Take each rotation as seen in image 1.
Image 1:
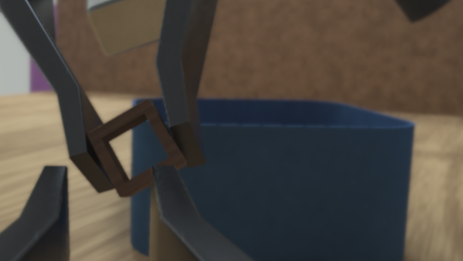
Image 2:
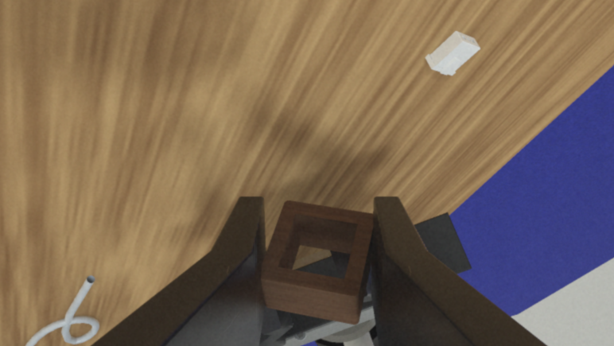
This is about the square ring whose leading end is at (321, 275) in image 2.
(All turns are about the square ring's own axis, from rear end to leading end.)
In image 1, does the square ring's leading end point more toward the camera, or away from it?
Toward
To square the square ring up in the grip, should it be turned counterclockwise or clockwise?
Clockwise
